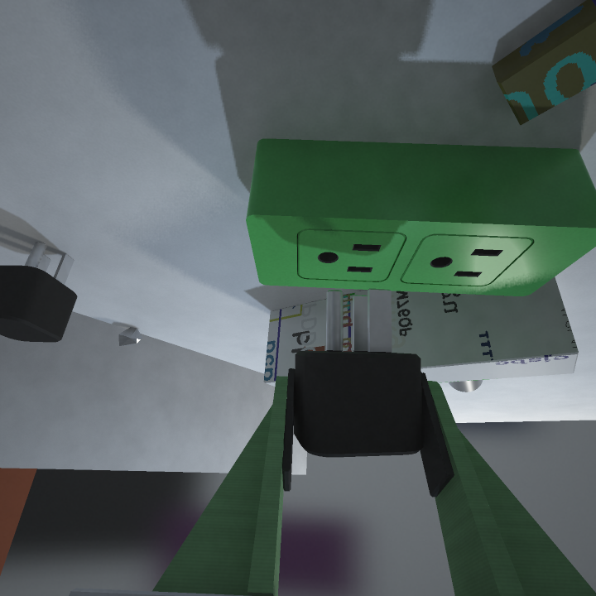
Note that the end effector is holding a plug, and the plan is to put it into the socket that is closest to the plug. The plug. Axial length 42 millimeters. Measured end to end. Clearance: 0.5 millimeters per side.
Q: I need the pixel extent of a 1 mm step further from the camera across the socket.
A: 1.7
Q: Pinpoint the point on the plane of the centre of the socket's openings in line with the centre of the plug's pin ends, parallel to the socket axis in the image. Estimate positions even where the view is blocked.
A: (353, 254)
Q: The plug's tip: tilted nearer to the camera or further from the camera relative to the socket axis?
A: Nearer
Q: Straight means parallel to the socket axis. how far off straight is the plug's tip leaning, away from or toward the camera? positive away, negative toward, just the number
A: -18.2°
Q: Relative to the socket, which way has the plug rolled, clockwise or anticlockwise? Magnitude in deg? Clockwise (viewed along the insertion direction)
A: Clockwise, 10.4 degrees
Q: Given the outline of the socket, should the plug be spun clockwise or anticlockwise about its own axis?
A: Anticlockwise
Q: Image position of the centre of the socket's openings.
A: (346, 258)
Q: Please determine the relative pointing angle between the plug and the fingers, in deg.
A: 39.6 degrees
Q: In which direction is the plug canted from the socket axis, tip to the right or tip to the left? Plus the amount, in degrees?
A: Right, 0.9 degrees
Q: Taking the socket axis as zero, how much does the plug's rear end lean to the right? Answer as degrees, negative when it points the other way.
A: -0.9
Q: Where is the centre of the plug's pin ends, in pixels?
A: (354, 291)
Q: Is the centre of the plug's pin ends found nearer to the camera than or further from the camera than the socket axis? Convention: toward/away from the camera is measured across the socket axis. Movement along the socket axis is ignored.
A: Nearer
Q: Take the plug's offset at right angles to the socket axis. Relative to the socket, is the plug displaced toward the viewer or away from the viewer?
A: Toward the viewer
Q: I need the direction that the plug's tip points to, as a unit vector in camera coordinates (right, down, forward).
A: [0.02, -0.99, 0.14]
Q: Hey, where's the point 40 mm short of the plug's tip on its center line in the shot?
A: (354, 433)
